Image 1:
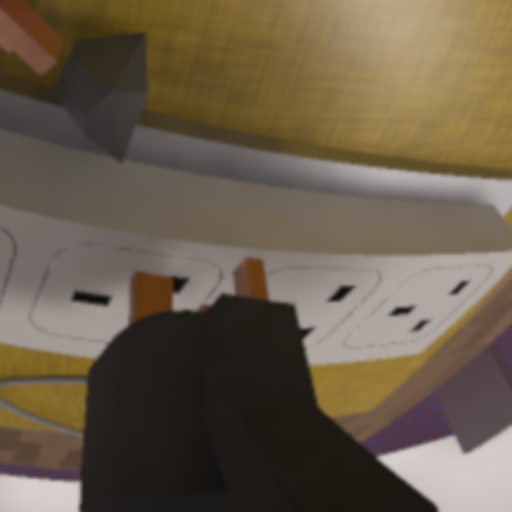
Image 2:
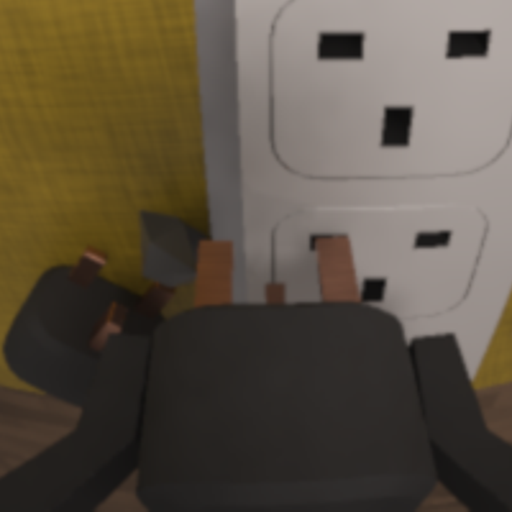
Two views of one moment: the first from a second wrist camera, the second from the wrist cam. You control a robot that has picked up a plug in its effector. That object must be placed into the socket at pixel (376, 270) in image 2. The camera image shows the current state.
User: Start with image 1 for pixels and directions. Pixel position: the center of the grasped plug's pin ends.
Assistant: (184, 282)
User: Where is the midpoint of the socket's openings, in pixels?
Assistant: (121, 303)
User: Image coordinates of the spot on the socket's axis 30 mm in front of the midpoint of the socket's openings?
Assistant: (128, 411)
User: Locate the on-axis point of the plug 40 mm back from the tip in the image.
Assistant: (191, 457)
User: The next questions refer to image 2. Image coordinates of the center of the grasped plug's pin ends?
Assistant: (274, 272)
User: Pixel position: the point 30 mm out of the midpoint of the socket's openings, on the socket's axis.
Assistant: (389, 383)
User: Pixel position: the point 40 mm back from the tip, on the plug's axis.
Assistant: (284, 451)
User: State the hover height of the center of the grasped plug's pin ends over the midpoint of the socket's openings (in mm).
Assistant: 7 mm
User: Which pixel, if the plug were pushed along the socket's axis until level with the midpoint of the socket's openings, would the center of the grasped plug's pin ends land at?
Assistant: (276, 249)
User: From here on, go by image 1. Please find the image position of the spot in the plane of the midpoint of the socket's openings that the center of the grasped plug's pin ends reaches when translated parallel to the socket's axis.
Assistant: (181, 259)
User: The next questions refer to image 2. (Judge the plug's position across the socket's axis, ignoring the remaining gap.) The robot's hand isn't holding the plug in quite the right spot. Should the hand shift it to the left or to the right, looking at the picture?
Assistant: It should shift it to the right.
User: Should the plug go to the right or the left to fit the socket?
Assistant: It should go to the right.
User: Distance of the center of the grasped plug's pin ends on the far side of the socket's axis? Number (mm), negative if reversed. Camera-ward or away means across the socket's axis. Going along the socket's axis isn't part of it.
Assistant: -9
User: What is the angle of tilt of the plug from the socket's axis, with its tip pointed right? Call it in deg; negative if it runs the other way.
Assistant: -4
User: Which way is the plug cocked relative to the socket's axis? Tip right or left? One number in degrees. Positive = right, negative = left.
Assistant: -4
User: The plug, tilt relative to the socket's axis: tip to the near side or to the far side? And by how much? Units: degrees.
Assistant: Near side, 4°
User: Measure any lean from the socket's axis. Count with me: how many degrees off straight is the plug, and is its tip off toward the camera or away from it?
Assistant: 4 degrees, toward the camera.
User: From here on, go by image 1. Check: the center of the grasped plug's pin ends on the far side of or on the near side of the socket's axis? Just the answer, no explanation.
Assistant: Near side
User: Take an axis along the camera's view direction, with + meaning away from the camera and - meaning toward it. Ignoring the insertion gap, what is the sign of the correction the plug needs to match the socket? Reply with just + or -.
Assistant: +
